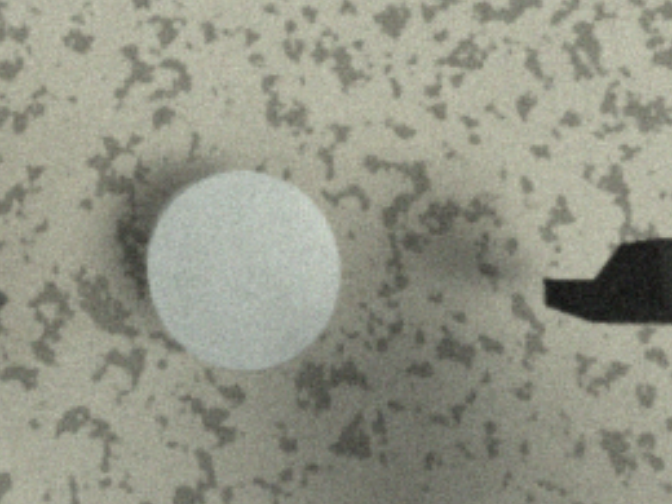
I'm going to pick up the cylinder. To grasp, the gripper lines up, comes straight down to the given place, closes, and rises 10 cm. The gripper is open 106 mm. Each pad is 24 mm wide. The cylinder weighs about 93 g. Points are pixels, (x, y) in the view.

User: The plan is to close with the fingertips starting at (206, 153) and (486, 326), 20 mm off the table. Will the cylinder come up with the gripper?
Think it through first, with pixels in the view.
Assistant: Way in: clear.
The fingers overlap it by 17 mm from their tips.
They meet a corner or a slope.
That's too steep for friction to hold.
Answer: No.
